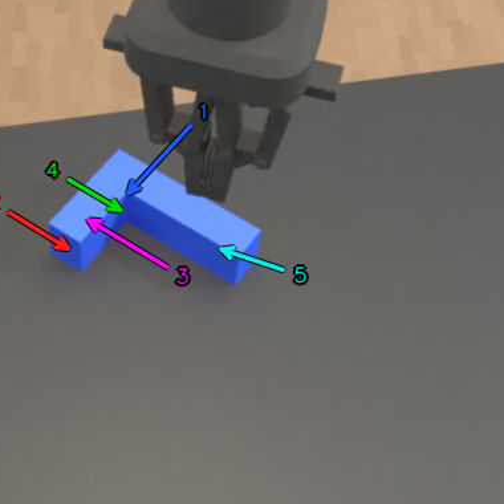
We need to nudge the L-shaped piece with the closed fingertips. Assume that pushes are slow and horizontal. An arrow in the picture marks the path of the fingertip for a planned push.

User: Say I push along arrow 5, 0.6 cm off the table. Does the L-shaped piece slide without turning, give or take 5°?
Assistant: Yes.
